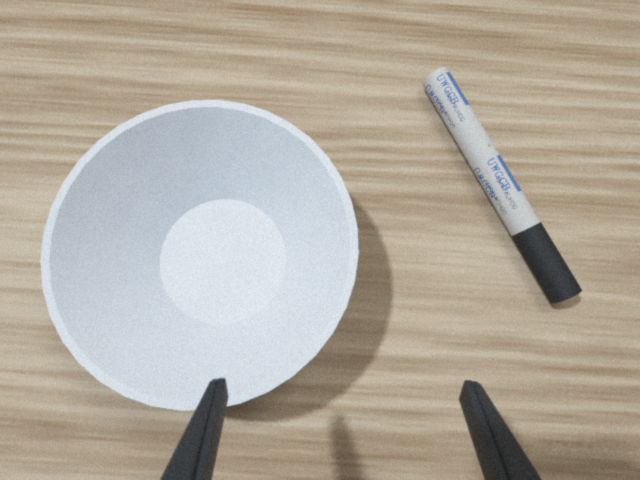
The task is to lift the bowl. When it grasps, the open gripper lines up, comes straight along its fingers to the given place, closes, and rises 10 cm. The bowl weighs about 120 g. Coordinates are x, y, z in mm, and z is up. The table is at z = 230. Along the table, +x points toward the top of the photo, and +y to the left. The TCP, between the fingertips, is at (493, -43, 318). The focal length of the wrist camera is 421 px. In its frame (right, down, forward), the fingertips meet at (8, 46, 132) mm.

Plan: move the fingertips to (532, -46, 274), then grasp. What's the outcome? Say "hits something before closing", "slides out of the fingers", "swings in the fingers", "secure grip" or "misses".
swings in the fingers

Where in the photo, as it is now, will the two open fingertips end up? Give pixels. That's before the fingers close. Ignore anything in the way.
(258, 277) and (427, 279)
